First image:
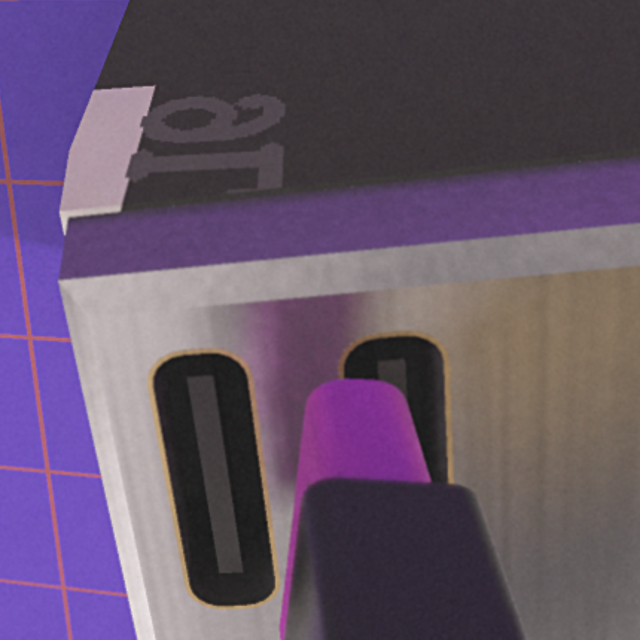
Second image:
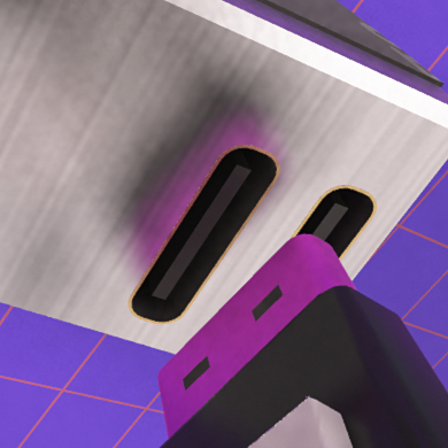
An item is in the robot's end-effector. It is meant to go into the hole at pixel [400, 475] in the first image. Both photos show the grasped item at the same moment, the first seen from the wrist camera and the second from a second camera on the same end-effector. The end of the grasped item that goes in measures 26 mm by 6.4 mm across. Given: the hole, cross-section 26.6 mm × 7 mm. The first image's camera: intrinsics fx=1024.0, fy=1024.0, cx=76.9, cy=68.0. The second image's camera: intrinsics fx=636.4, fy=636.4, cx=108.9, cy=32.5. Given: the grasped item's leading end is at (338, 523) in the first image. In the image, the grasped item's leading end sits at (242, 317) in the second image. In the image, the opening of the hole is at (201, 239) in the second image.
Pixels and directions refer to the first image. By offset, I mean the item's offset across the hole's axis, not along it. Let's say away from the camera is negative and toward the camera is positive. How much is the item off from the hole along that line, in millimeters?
+3.7 mm
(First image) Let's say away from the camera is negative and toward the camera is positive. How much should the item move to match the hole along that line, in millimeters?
-3.7 mm
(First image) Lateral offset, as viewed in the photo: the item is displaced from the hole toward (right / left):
Left
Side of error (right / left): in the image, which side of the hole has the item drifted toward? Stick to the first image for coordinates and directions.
Left
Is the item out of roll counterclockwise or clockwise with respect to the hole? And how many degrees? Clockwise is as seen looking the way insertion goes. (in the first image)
clockwise, 10°
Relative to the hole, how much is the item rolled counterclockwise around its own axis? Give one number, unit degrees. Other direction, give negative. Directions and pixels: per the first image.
-10
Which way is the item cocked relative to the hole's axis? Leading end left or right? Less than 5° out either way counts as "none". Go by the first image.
none
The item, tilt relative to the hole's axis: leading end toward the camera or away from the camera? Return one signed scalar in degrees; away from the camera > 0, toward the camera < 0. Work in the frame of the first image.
0
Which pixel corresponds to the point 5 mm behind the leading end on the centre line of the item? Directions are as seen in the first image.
(350, 587)
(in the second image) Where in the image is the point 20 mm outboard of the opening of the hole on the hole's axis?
(250, 394)
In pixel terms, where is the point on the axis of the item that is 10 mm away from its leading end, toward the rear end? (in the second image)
(270, 399)
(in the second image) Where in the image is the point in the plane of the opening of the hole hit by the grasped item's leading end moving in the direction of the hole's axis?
(226, 272)
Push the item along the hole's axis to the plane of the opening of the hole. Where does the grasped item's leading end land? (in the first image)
(324, 449)
